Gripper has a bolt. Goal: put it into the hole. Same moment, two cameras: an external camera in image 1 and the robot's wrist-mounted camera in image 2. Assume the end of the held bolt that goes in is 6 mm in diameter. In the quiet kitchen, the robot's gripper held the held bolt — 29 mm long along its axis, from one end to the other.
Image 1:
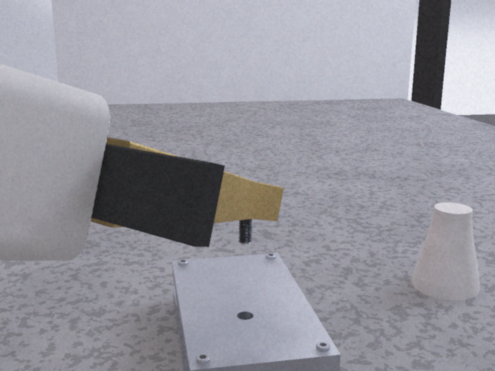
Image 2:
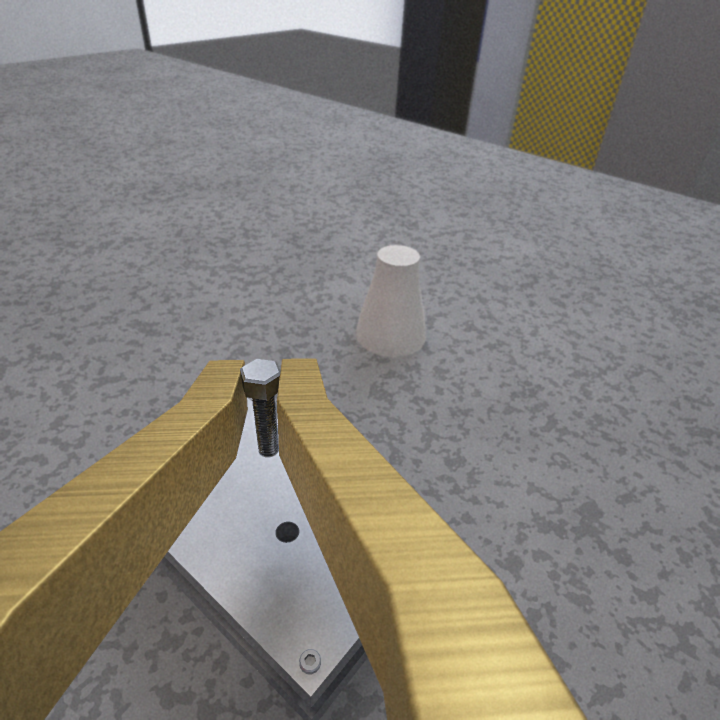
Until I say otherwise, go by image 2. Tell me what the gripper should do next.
Swing the bolt's top 2.7° closer to the camera, pivoting on its tip. Shift the bolt 3 mm right and 6 mm closer to the camera. Then guide it straight in.
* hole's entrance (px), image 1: [245, 315]
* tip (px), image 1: [245, 242]
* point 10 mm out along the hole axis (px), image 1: [245, 295]
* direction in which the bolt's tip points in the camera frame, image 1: [-0.02, 0.97, 0.23]
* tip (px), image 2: [268, 450]
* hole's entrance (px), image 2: [287, 531]
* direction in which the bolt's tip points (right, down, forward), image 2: [-0.03, 0.80, 0.60]
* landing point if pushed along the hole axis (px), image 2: [275, 518]
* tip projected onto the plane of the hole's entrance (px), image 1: [244, 308]
